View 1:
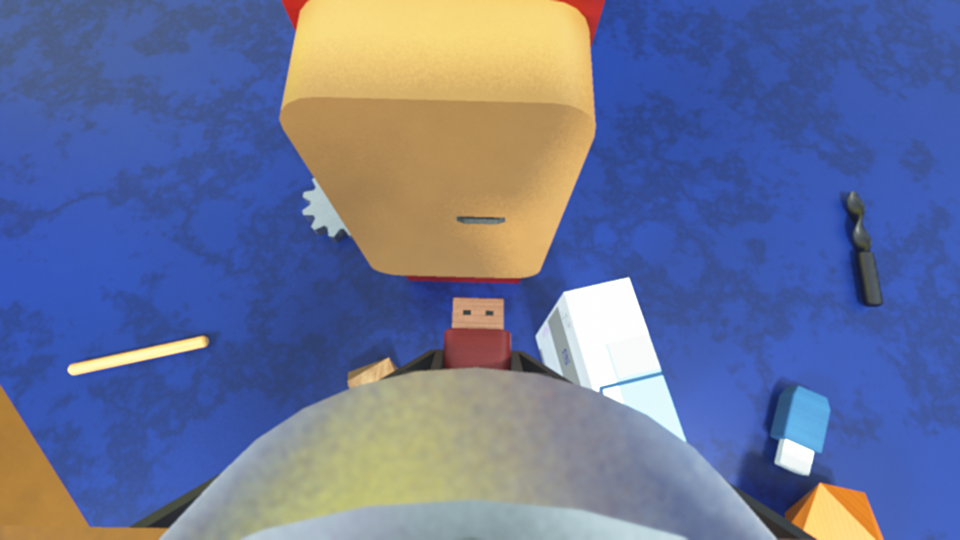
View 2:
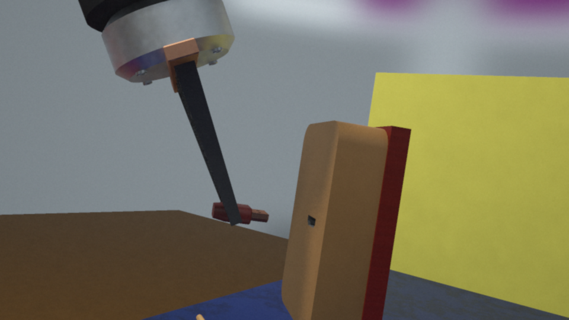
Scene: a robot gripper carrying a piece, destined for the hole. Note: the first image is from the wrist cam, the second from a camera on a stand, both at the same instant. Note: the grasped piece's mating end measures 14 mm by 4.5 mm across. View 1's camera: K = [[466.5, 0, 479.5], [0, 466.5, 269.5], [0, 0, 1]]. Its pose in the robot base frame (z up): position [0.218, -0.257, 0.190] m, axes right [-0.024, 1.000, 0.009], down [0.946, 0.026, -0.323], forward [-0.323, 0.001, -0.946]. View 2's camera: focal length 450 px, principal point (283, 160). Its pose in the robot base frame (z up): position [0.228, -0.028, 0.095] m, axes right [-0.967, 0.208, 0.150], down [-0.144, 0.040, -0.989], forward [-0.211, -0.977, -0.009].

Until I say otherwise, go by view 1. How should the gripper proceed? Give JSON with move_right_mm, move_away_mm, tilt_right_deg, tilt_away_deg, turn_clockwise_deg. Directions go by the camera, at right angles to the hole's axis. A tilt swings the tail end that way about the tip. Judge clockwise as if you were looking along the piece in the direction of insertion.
{"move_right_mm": 0.0, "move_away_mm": -0.3, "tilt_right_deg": 0, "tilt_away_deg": 0, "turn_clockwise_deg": 0}
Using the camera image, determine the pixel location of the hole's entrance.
(480, 220)
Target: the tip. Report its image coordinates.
(478, 300)
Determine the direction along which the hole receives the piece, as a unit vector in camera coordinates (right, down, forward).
[0.02, -0.95, 0.32]
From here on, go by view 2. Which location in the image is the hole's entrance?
(311, 221)
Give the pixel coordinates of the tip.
(266, 216)
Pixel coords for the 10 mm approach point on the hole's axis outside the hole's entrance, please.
(293, 219)
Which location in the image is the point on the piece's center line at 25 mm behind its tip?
(218, 210)
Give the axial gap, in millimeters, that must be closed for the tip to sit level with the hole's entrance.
24 mm
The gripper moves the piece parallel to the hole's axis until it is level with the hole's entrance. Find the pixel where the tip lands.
(311, 222)
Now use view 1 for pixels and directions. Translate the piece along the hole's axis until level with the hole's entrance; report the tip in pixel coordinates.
(480, 221)
